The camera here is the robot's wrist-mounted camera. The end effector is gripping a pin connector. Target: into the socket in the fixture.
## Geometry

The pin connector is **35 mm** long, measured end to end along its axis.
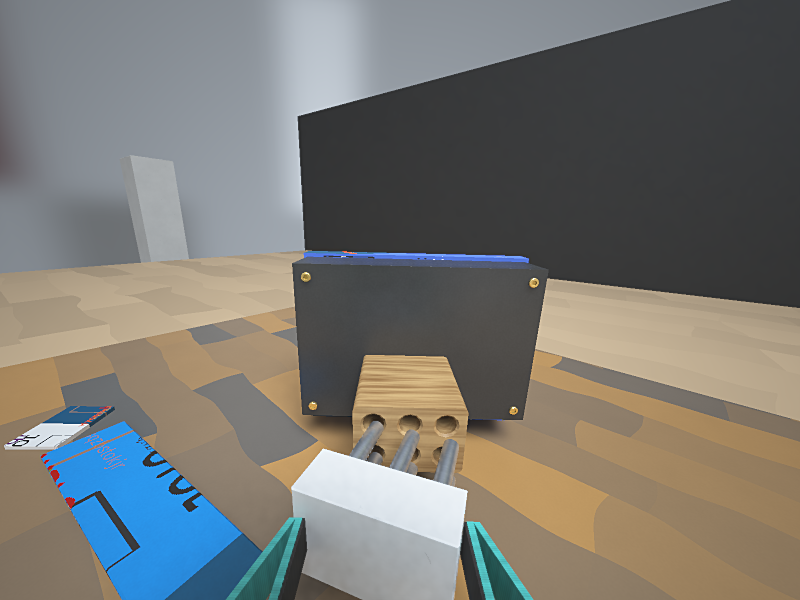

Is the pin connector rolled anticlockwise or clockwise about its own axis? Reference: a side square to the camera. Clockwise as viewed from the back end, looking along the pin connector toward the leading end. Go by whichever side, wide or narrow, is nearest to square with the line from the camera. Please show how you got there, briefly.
Across its leading end, its midline runs from (372, 441) to (454, 464)
Square to the camera, that would run from (373, 432) to (452, 473)
So it's rolled about 16° anticlockwise
Final answer: Anticlockwise
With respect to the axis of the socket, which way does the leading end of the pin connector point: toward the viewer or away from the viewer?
Away
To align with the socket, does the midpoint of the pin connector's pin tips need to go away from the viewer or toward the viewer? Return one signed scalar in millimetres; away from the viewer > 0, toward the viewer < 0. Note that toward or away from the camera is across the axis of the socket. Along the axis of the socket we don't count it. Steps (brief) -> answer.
Leading end at (411, 452), socket at (409, 440)
Gap along the axis ≈ 5.0 mm
Pushed straight in, it lands at (410, 441)
Its miss has a component of 0.8 px away from the viewer
Scale that way ≈ 2.51 px/mm
Offset = 0.8 / 2.51 = 0.3 mm
Final answer: -0.3
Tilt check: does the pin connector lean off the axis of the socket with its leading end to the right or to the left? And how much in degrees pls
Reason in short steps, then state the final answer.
Leading end at (411, 452)
30 mm back along its center line: (376, 538)
If it were straight, that would be at (419, 548)
The difference has a component of 43.1 px to the left
At about 4.4 px/mm, that's 43.1 / 4.4 = 9.8 mm
Its back end leans asin(9.8 / 30) = 19° that way, so its leading end points to the right
Final answer: 19° right
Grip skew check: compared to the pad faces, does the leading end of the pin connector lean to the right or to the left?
Right
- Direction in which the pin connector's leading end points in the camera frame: [0.33, -0.25, 0.91]
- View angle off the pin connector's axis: 42°
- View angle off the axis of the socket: 39°
